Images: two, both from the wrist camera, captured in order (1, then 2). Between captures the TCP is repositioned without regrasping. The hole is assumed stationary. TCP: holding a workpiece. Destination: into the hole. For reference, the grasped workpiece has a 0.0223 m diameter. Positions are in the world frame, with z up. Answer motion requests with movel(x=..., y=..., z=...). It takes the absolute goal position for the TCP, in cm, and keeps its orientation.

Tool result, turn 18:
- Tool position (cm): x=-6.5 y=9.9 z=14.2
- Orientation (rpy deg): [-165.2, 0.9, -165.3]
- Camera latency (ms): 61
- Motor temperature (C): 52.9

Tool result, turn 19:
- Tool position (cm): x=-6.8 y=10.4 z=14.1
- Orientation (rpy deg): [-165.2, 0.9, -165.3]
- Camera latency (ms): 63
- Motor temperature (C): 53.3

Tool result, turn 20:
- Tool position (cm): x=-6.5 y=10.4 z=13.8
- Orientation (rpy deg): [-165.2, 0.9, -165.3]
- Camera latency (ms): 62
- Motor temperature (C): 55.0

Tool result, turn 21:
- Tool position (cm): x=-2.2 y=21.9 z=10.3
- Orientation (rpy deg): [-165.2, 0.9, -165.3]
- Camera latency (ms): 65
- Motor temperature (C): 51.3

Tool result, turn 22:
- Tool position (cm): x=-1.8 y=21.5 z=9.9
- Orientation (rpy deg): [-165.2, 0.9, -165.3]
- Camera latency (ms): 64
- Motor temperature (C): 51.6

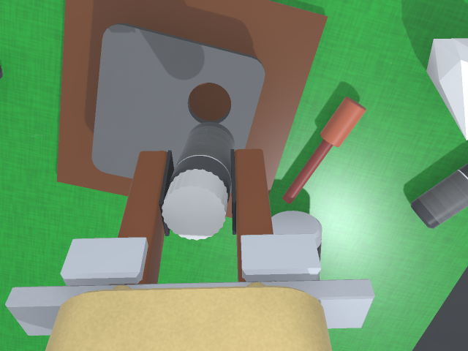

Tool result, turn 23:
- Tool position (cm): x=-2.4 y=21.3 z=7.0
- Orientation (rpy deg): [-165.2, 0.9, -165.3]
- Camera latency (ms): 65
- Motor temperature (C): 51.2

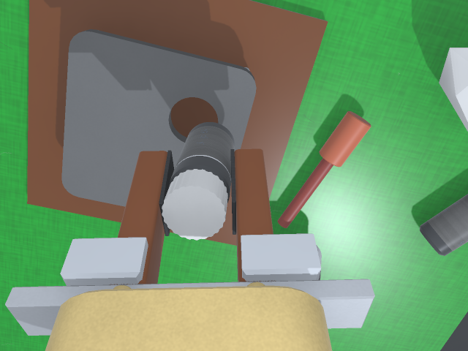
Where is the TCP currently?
x=-2.4 y=21.3 z=7.0

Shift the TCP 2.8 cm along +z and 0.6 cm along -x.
movel(x=-3.0, y=21.3, z=9.8)
